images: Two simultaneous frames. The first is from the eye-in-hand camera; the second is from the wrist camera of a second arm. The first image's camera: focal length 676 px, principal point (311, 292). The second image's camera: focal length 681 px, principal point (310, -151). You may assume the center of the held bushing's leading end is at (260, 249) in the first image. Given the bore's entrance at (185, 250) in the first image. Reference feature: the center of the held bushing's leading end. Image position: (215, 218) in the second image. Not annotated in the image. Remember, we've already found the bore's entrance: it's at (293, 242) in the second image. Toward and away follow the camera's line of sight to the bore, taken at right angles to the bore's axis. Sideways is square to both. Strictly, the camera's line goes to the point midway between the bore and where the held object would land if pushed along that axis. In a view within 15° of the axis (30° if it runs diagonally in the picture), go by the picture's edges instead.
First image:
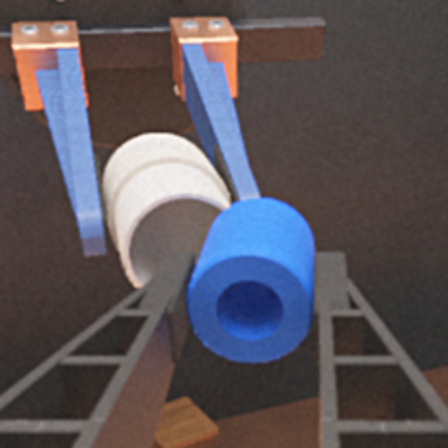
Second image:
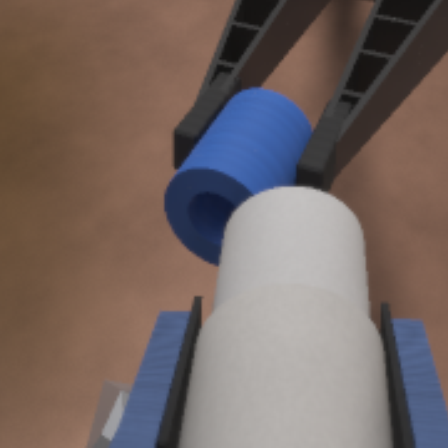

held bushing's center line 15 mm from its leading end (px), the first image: (254, 283)
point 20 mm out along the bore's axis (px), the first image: (203, 295)
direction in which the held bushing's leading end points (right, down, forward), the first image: [0.00, -0.45, 0.89]
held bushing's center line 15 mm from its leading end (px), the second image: (250, 161)
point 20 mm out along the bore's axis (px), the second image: (296, 157)
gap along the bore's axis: 4.1 mm
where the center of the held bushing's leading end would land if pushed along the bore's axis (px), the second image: (212, 238)
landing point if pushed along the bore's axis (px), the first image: (255, 241)
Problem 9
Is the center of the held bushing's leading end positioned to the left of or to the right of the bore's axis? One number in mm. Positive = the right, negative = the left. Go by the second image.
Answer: -13.7
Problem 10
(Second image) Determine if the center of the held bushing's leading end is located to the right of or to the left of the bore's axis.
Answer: left
